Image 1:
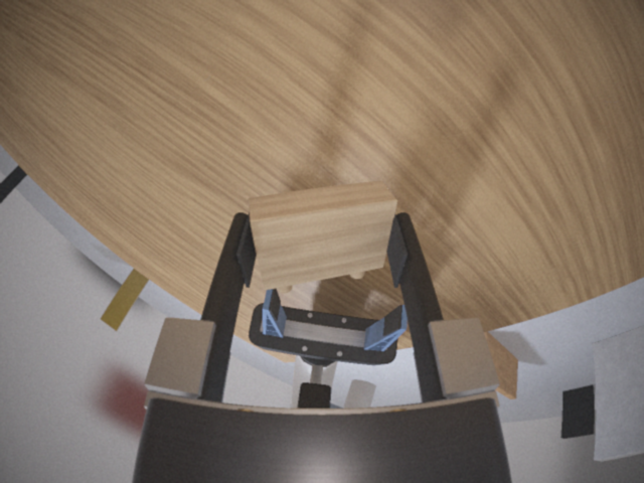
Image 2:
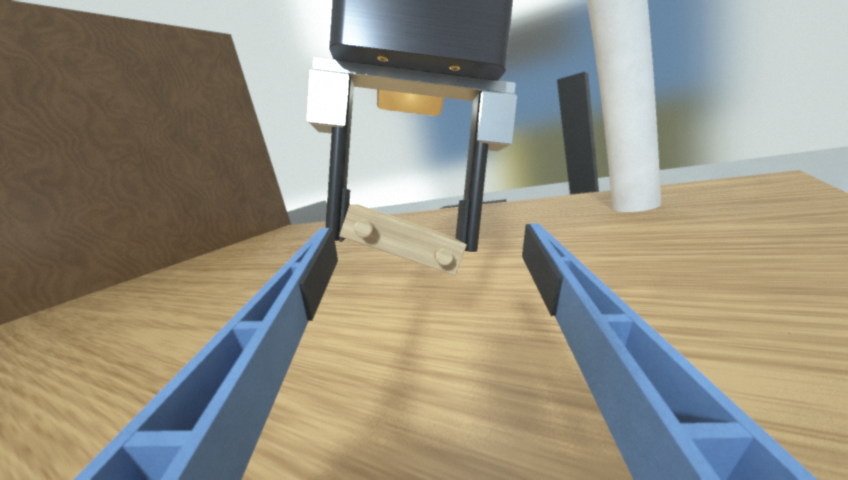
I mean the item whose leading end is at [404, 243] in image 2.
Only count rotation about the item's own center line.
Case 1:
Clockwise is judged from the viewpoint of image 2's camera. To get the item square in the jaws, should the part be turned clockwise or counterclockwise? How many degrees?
Counterclockwise, 14°
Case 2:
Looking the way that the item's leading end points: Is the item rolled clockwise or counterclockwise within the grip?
Counterclockwise
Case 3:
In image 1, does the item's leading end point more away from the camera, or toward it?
Away
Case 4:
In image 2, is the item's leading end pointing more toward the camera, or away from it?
Toward
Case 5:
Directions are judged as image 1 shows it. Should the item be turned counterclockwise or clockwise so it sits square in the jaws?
Clockwise
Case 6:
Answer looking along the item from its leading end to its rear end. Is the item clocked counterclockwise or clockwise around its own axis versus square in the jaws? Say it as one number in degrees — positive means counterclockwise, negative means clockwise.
-14
